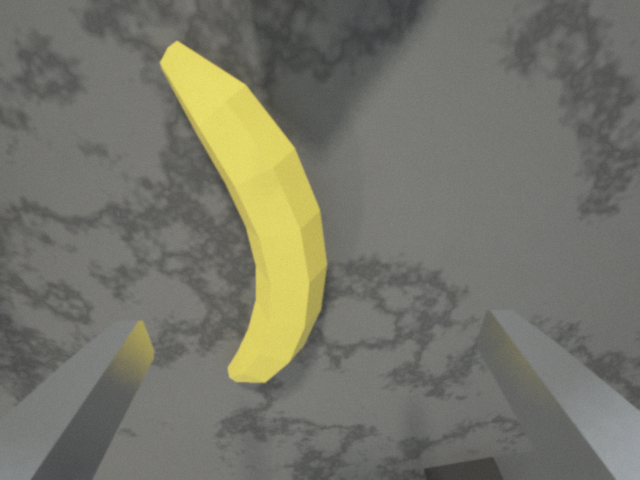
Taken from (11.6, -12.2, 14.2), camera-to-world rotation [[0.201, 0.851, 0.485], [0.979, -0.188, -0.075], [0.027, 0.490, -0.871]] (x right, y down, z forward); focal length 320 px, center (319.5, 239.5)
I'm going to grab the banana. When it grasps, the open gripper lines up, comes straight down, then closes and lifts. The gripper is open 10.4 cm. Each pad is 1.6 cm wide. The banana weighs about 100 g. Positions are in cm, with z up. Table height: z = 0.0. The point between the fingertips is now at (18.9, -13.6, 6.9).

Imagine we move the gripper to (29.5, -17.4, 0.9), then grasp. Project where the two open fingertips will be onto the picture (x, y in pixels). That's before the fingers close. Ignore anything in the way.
(208, 392) and (370, 387)

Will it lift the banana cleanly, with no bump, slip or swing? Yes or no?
No
